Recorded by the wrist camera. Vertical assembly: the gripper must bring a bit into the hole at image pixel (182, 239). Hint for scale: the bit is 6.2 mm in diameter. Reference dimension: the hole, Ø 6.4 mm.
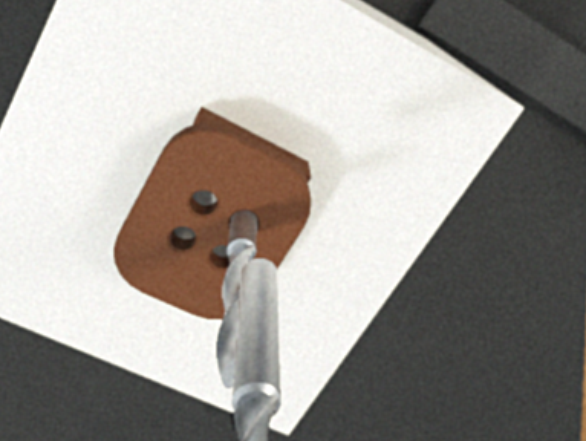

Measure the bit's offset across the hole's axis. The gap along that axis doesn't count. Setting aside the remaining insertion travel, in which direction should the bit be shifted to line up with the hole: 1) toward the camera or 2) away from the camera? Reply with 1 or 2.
2
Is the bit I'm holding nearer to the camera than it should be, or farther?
It's nearer than it should be.
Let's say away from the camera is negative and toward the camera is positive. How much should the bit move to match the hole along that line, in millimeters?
-18 mm
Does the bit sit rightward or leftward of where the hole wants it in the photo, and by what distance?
Rightward, 16 mm
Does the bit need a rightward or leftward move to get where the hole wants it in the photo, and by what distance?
Leftward, 16 mm
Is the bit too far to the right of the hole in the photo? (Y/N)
Y
